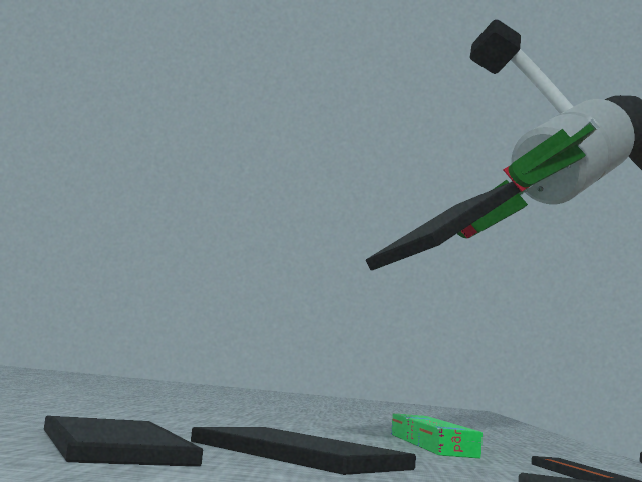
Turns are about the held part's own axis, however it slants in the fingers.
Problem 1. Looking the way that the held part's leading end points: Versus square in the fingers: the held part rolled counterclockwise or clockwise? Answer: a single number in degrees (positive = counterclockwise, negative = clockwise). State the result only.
17
